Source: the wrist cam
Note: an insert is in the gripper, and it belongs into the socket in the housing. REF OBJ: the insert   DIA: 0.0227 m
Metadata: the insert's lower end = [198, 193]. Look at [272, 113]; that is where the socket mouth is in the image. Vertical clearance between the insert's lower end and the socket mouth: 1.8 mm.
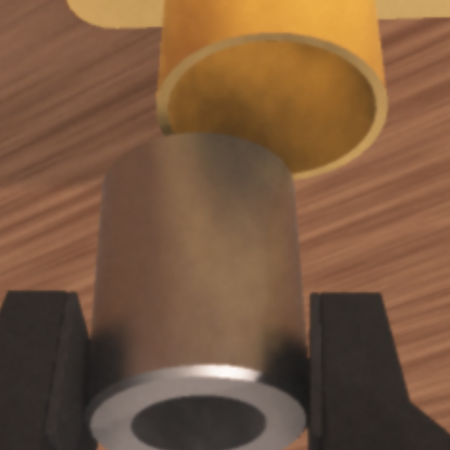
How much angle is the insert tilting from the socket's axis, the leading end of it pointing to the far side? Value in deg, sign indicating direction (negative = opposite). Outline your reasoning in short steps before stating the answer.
Leading end at [198, 193]
20 mm back along its center line: [198, 349]
If it were straight, that would be at [192, 349]
The difference has a component of 0.2 px to the near side
At about 4.61 px/mm, that's 0.2 / 4.61 = 0.0 mm
Its back end leans asin(0.0 / 20) = 0° that way
Answer: 0
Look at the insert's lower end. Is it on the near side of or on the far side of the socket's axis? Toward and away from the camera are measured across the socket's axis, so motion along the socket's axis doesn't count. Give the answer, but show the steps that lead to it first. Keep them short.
Leading end at [198, 193], socket at [272, 113]
Gap along the axis ≈ 1.8 mm
Pushed straight in, it lands at [199, 181]
Its miss has a component of 68.4 px to the far side
Scale that way ≈ 5.4 px/mm
Offset = 68.4 / 5.4 = 12.7 mm
Answer: far side
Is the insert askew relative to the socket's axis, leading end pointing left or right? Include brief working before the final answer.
Leading end at [198, 193]
20 mm back along its center line: [198, 349]
If it were straight, that would be at [192, 349]
The difference has a component of 6.1 px right
At about 9.56 px/mm, that's 6.1 / 9.56 = 0.6 mm
Its back end leans asin(0.6 / 20) = 2° that way, so its leading end points left
Answer: left
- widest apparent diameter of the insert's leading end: 192 px
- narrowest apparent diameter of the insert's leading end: 114 px
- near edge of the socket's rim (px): [275, 40]
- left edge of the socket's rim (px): [167, 112]
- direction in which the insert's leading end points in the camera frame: [-0.05, -0.72, 0.69]
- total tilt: 2°
